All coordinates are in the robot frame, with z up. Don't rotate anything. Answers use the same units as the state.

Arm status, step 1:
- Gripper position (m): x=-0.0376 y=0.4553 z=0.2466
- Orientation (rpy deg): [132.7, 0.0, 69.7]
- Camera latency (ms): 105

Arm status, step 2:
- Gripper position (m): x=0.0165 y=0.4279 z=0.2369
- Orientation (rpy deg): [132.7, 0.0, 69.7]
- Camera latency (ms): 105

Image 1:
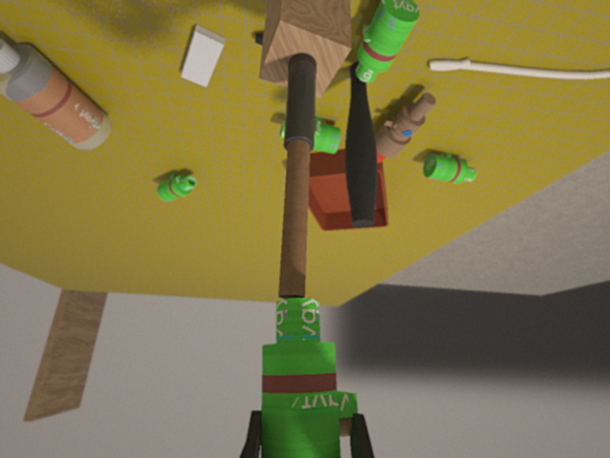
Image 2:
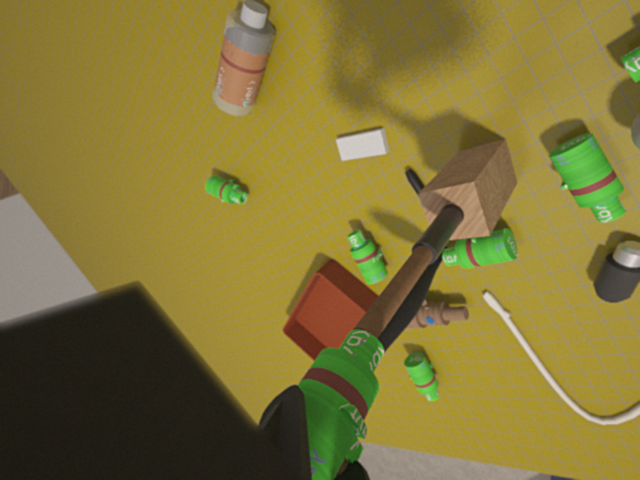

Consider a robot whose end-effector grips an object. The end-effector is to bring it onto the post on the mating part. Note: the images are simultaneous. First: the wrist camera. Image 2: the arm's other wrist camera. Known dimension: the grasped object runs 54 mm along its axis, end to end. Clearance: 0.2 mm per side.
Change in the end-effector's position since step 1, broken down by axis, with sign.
x=0.0541 y=-0.0274 z=-0.0097
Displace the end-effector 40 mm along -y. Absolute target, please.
x=0.0165 y=0.3879 z=0.2369
